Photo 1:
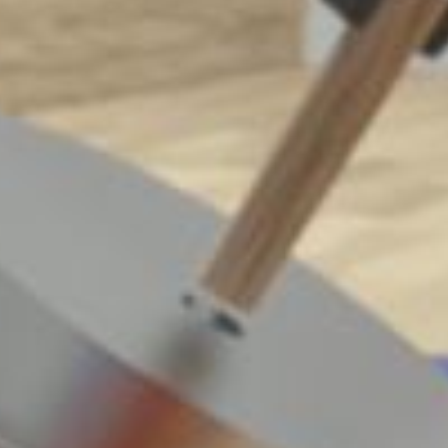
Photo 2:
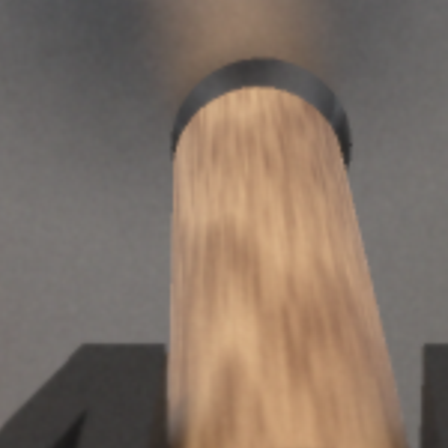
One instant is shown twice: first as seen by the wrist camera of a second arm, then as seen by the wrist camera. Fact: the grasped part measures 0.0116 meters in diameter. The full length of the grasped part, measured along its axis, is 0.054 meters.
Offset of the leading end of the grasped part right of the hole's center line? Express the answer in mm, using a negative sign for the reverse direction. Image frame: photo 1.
-0.1
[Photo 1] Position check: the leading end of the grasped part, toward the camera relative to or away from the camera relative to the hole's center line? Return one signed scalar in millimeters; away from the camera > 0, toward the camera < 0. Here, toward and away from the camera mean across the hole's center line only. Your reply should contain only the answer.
-0.5
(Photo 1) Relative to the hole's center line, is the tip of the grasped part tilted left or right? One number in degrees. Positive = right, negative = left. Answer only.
0
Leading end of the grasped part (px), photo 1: (226, 293)
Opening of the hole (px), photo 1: (213, 315)
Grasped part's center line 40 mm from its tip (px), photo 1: (363, 67)
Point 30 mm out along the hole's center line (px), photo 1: (312, 152)
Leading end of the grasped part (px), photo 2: (258, 170)
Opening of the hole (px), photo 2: (261, 147)
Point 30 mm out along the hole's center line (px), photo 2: (279, 309)
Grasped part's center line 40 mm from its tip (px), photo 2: (284, 423)
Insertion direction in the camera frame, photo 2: [-0.06, -0.45, 0.89]
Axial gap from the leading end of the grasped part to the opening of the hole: 4.3 mm
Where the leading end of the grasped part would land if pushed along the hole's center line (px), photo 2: (256, 151)
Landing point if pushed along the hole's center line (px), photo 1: (212, 316)
